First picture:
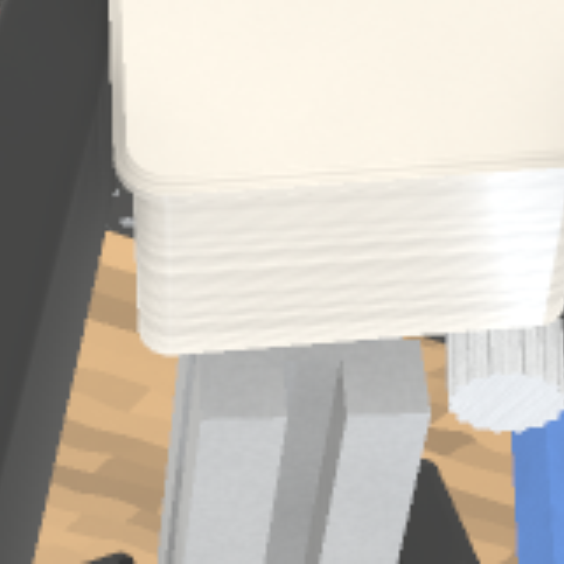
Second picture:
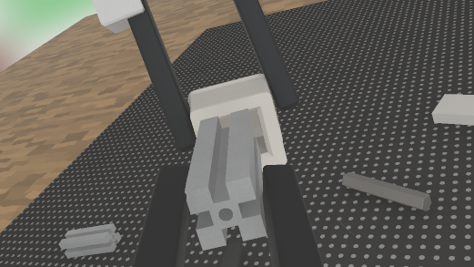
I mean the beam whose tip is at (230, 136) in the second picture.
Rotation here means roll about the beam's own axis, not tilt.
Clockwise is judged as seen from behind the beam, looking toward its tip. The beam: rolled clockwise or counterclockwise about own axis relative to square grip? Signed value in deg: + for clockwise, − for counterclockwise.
-15
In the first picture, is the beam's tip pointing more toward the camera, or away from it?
Toward
